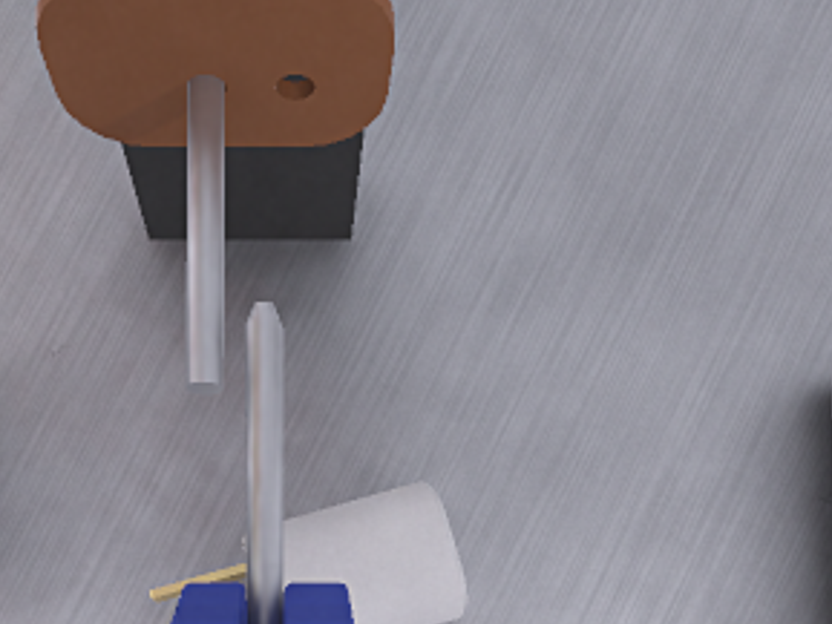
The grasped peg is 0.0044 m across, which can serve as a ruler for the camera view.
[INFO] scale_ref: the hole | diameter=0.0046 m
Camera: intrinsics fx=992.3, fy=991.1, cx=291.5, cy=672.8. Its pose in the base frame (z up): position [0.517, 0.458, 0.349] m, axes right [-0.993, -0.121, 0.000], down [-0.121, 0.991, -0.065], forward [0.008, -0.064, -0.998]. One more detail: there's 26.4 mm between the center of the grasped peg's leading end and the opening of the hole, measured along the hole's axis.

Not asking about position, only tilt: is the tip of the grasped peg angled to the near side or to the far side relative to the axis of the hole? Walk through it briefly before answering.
If it were straight, the grasped peg would be seen about 66° from end-on
It's seen about 75° from end-on
Its tail end leans 75 - 66 = 9° to the far side, so its tip points to the near side
So: Near side
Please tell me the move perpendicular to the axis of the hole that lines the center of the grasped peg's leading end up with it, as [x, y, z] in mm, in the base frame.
[-3.6, -0.4, -0.9]
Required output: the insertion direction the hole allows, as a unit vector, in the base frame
[0.12, -0.99, 0.00]
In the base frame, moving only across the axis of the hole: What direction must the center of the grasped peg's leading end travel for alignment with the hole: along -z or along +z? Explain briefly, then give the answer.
Move right ≈ 3.6 mm, along [-0.99, -0.12, -0.01]
Move to the far side ≈ 0.9 mm, along [0.01, 0.00, -1.00]
z: 3.6 × -0.01 + 0.9 × -1.0 = -0.9 mm
So: -z
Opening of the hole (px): (295, 87)
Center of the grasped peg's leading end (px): (263, 304)
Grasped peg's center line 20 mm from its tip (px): (264, 481)
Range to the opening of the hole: 13.5 cm
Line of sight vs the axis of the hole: 56°
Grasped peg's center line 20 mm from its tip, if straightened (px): (263, 476)
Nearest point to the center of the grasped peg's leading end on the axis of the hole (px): (295, 307)
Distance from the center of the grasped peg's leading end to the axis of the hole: 3.7 mm
